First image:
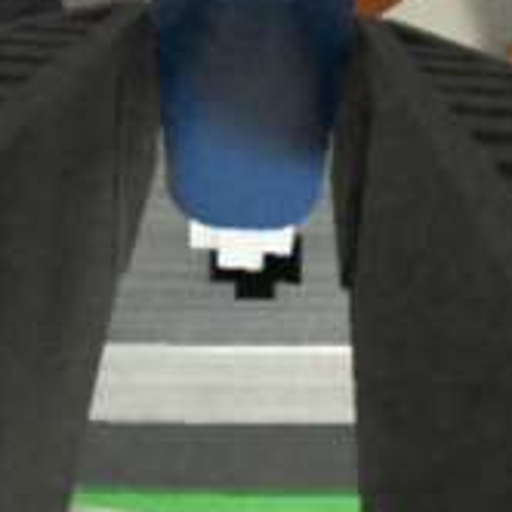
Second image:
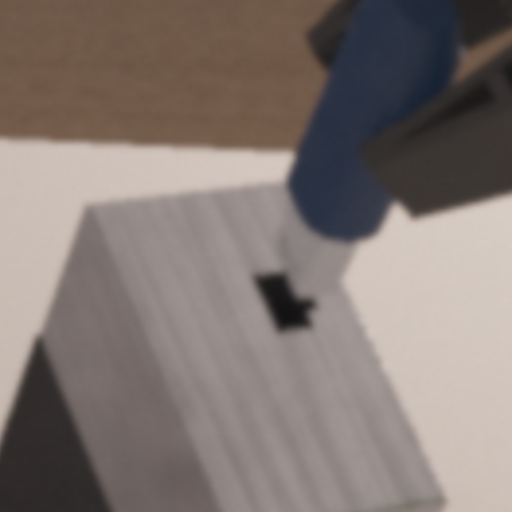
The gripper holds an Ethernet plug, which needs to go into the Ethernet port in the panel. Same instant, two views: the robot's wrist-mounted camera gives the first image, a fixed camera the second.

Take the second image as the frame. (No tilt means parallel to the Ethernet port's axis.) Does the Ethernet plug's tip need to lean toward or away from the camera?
It needs to lean away from the camera.
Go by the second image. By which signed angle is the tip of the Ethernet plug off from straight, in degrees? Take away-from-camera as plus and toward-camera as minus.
-3°
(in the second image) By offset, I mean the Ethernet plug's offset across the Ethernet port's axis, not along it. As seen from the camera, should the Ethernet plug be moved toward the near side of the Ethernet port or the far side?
far
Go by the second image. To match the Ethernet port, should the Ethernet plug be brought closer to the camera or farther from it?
Farther
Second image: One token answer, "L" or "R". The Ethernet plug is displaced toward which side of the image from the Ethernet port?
R
